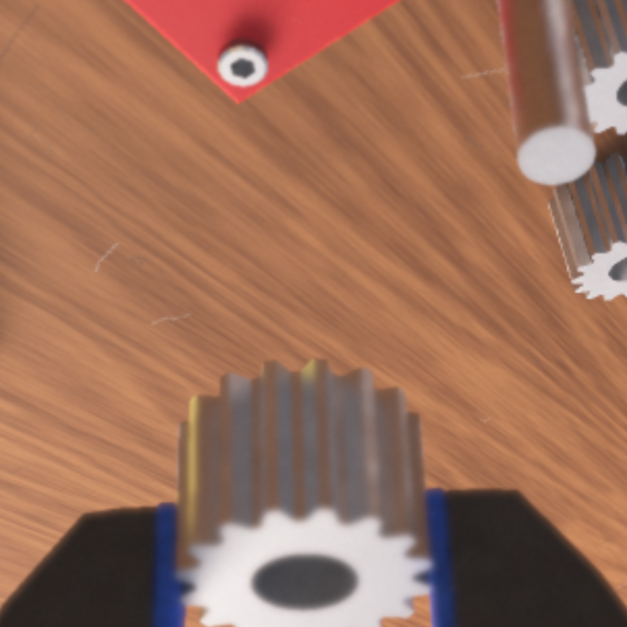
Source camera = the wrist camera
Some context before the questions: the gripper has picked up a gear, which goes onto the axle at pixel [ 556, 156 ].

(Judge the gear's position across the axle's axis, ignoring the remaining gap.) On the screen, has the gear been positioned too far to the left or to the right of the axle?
It has been positioned too far to the left.
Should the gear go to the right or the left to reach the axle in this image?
The right
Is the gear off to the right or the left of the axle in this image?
The left
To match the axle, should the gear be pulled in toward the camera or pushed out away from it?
Pulled in
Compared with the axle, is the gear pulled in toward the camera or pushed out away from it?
Pushed out
